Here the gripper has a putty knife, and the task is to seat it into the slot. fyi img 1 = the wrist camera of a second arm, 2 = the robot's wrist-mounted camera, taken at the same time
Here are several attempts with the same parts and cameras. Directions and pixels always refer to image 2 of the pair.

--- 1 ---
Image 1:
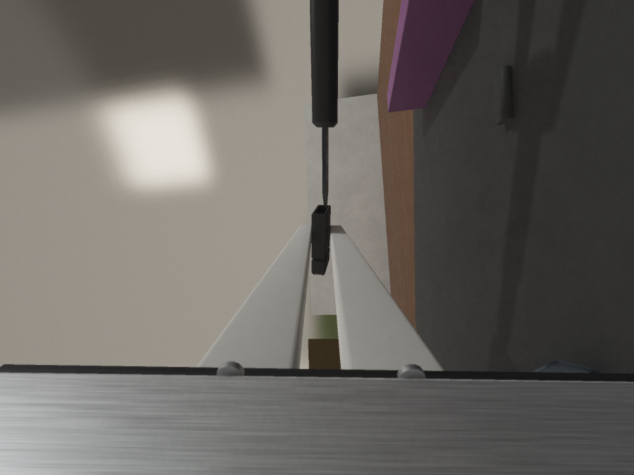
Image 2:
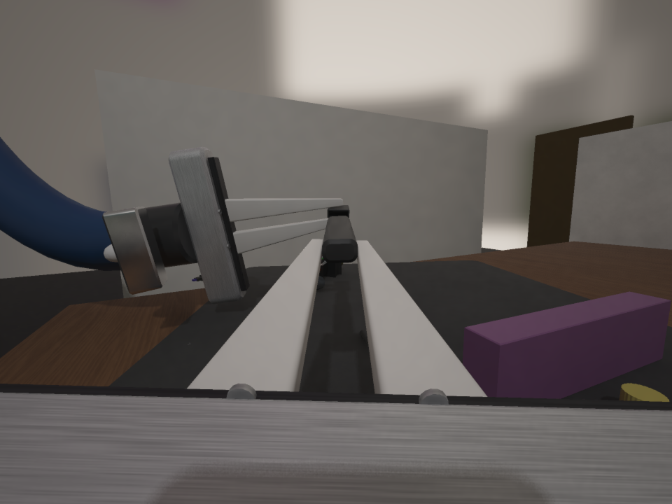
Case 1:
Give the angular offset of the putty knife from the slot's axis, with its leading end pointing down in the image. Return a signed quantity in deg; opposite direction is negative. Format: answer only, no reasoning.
2
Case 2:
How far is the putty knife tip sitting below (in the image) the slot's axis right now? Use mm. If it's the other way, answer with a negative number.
2.3
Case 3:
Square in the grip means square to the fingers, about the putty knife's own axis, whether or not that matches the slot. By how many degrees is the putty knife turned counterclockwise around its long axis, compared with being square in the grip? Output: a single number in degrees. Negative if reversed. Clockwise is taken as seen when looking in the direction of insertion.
4
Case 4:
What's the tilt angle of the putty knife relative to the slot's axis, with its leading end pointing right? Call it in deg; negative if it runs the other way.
-1
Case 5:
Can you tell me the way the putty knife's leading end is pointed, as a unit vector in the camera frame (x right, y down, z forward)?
[-0.01, -0.24, 0.97]
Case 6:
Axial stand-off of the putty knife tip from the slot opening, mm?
1.4 mm

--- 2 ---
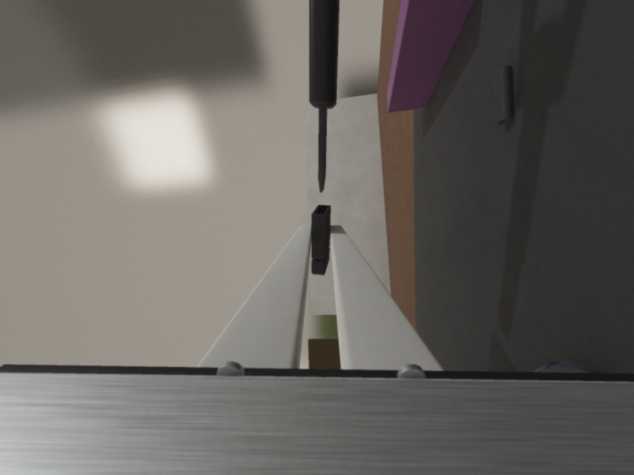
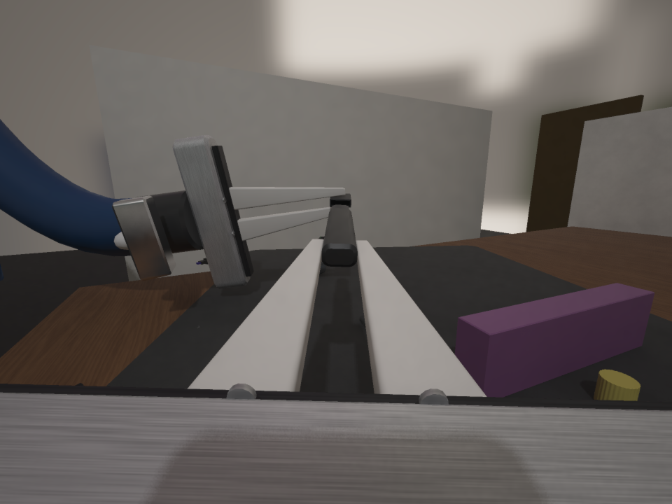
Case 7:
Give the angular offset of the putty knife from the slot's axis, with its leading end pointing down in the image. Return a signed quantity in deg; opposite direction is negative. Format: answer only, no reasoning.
0
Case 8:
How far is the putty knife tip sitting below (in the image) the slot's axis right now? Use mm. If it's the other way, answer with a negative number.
0.0
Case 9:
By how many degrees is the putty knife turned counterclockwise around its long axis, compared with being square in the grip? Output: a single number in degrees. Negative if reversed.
0
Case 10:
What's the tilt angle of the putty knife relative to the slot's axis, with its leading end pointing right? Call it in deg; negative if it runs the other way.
0
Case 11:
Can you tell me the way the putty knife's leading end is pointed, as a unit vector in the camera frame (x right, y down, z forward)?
[0.01, -0.33, 0.94]
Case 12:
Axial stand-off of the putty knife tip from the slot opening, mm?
10.5 mm
